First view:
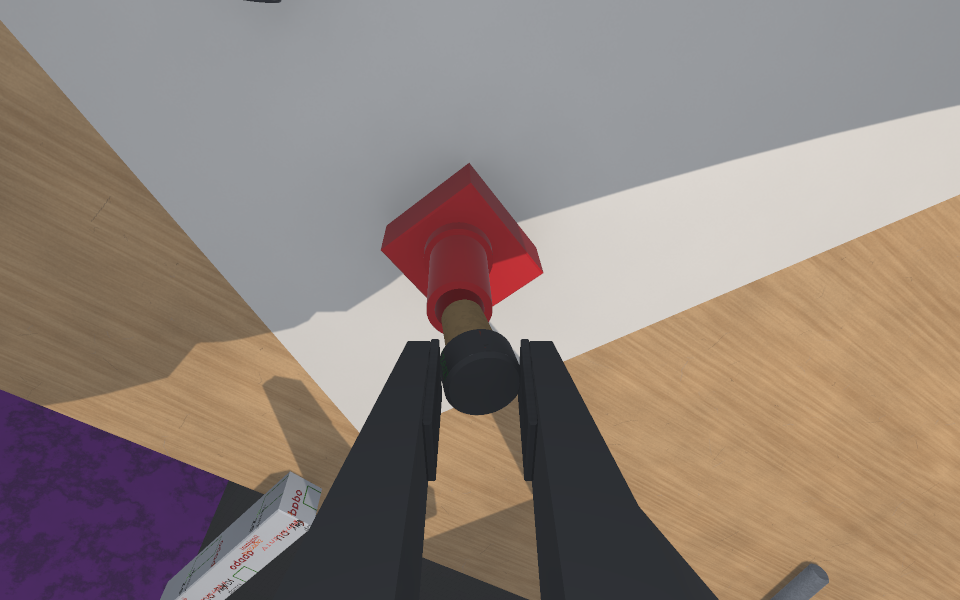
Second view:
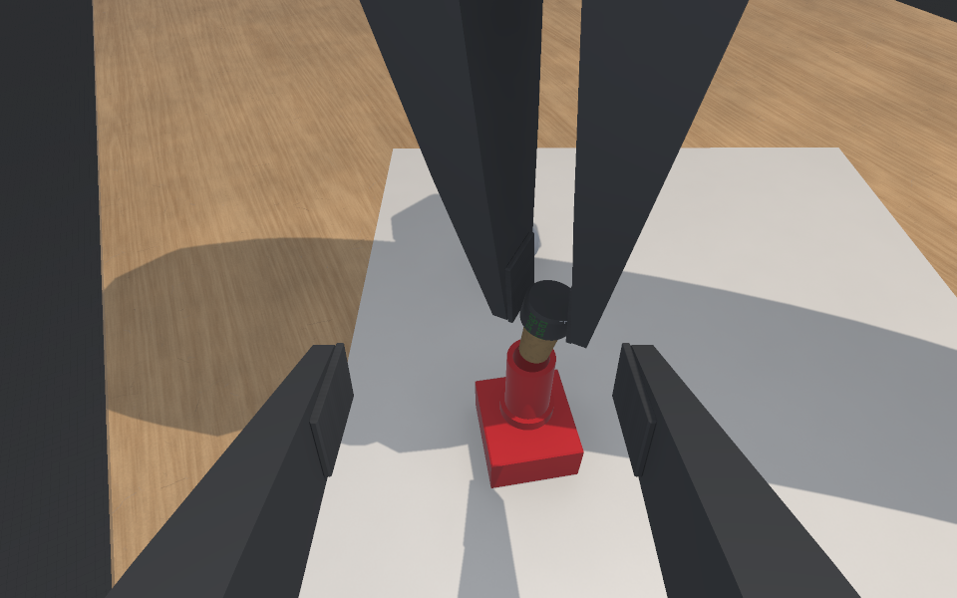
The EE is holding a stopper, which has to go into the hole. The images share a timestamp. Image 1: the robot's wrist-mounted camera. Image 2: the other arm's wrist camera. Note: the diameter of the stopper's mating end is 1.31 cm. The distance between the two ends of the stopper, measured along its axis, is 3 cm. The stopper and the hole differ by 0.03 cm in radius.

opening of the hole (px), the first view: (459, 310)
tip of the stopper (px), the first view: (462, 317)
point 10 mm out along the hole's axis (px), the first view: (460, 330)
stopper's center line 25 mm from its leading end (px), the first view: (480, 374)
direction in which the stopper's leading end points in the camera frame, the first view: [-0.20, -0.50, 0.84]
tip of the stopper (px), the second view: (534, 349)
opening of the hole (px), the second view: (531, 356)
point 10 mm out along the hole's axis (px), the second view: (533, 340)
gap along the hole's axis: 4.4 mm
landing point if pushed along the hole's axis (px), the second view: (533, 357)
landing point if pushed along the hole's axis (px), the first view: (462, 309)

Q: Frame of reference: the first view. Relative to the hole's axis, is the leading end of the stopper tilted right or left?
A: left

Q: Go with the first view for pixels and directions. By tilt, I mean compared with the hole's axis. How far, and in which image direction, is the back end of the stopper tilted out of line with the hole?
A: 8.9° to the right

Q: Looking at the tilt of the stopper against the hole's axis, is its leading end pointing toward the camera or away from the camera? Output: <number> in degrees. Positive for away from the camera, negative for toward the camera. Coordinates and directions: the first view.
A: 0.5
